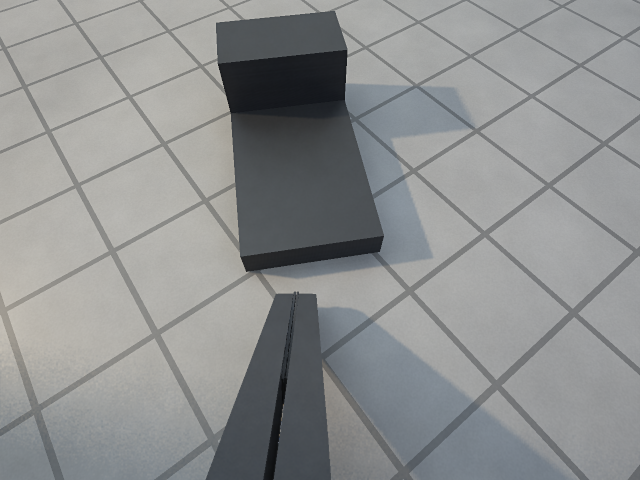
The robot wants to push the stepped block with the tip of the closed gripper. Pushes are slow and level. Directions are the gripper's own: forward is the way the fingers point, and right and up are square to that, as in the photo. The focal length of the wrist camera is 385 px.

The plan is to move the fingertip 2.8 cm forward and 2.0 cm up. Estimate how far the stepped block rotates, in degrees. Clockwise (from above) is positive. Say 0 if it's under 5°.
0
